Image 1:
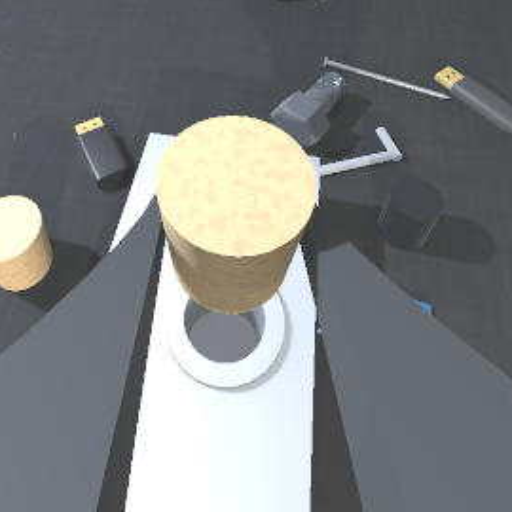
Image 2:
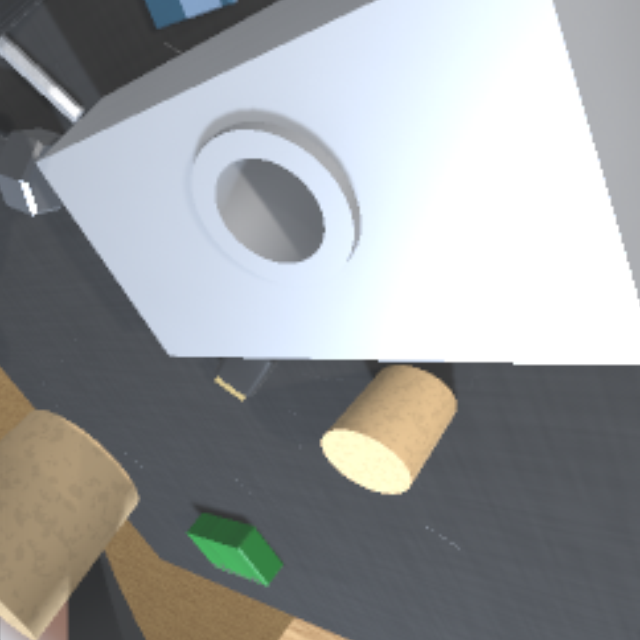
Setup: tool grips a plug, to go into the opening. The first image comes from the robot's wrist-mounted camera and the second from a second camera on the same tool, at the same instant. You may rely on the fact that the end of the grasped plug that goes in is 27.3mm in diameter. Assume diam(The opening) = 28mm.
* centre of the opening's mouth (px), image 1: (224, 317)
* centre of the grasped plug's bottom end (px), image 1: (229, 252)
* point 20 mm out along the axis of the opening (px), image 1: (225, 293)
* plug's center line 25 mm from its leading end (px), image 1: (234, 192)
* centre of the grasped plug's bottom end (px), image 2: (81, 459)
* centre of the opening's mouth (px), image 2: (267, 213)
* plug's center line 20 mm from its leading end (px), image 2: (10, 541)
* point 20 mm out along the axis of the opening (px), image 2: (215, 272)
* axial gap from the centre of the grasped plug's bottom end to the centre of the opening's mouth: 0.0759 m
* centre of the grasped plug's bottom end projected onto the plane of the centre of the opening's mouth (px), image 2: (313, 194)
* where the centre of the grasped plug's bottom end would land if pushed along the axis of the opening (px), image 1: (223, 363)

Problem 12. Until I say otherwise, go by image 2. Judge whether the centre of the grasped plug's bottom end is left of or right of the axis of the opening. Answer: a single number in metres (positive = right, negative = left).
0.0048

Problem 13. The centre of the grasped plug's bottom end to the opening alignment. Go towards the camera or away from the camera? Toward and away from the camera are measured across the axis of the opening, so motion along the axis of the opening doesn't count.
away

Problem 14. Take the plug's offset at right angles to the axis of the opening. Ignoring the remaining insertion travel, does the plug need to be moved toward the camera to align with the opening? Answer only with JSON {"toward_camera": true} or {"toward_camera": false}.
{"toward_camera": false}
